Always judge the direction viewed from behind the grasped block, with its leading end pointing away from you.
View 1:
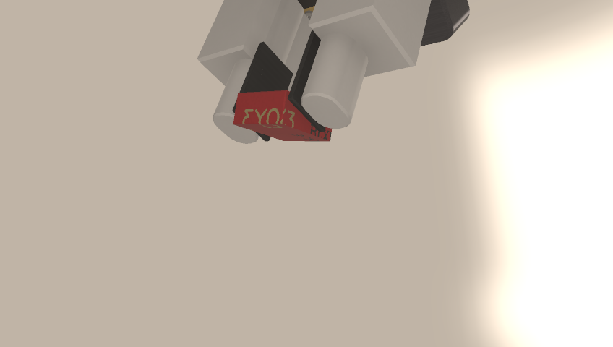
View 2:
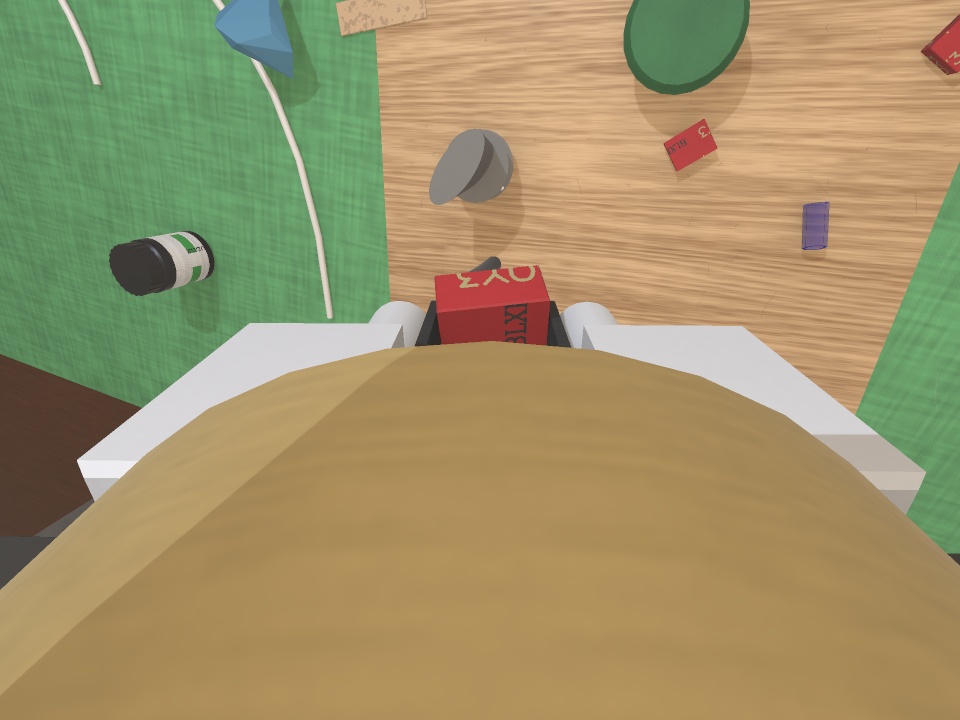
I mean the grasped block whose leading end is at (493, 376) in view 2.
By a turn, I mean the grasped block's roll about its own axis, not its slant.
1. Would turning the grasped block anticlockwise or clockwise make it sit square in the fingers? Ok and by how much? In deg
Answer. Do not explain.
7° clockwise
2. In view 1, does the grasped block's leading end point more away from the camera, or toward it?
Toward
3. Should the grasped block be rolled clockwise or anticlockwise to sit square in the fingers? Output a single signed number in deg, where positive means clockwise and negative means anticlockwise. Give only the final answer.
7
